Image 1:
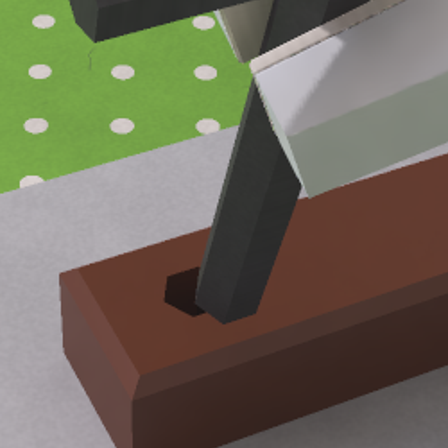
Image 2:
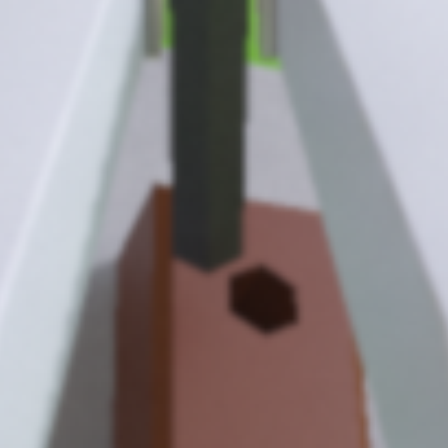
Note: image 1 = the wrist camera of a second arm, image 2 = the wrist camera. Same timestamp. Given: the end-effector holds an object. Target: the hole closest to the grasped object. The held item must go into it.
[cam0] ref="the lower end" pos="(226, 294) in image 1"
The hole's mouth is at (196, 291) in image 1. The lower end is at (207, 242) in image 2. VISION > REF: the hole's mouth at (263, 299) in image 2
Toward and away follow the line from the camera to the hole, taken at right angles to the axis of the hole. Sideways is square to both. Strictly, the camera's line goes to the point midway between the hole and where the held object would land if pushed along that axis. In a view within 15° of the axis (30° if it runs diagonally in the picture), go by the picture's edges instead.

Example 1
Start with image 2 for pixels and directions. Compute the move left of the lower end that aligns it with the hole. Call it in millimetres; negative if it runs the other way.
-7.7
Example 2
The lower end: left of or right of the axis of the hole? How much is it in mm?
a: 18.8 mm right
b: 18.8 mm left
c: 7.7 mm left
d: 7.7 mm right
c
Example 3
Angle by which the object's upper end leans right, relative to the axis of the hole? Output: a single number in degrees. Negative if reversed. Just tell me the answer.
-16.1
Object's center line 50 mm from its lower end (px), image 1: (311, 27)
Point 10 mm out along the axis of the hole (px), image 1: (198, 232)
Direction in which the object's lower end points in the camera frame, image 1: [-0.12, 0.42, 0.90]
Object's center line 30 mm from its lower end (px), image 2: (208, 39)
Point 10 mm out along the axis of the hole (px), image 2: (295, 244)
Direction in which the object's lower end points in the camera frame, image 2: [0.00, 0.78, 0.63]
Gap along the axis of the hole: 7.5 mm
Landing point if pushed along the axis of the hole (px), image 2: (185, 284)
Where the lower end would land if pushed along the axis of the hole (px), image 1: (224, 338)
